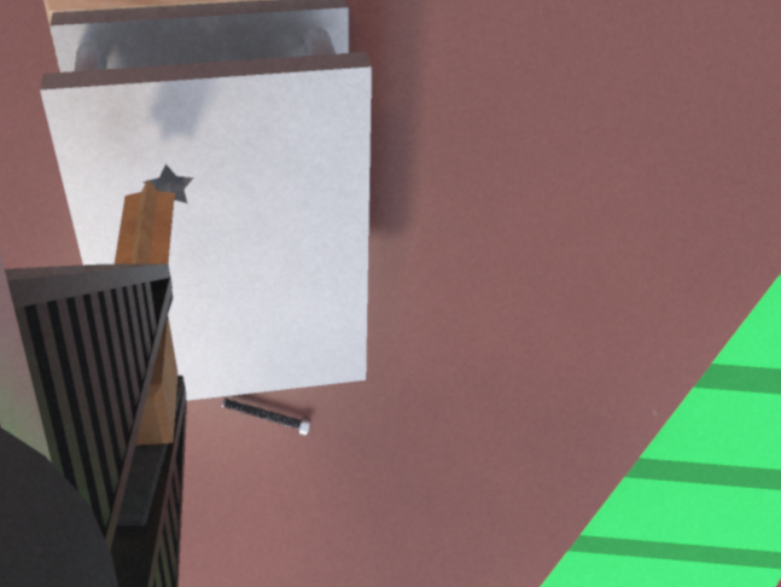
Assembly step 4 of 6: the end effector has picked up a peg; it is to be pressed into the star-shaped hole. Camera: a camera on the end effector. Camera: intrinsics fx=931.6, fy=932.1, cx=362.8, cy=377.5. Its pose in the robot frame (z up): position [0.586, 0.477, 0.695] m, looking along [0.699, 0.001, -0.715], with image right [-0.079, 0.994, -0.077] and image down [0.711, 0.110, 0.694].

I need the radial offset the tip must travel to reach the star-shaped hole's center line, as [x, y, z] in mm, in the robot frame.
[3.2, 2.6, -0.6]

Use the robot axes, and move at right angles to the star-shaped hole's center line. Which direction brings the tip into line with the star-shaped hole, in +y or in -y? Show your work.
Move right ≈ 2.8 mm, along [0.04, 0.97, -0.25]
Move away from the camera ≈ 3.1 mm, along [1.00, -0.04, 0.03]
y: 2.8 × 0.97 + 3.1 × -0.04 = 2.6 mm
=> +y

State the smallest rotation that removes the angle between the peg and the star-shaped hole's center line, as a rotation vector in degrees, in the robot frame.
[-5, -1, 0]

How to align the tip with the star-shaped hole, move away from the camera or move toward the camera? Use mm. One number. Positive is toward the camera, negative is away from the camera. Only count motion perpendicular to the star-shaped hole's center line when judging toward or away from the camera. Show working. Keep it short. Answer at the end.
Tip at (151, 201), star-shaped hole at (169, 186)
Gap along the axis ≈ 8.9 mm
Pushed straight in, it lands at (150, 169)
Its miss has a component of 16.9 px toward the camera
Scale that way ≈ 5.52 px/mm
Offset = 16.9 / 5.52 = 3.1 mm
=> -3.1

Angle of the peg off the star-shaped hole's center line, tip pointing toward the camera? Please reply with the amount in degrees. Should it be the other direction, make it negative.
+1

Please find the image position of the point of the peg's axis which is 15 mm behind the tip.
(143, 262)

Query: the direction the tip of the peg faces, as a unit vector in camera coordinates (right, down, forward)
[-0.09, -0.70, 0.71]

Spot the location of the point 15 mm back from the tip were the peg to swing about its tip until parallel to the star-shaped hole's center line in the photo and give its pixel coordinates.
(152, 261)
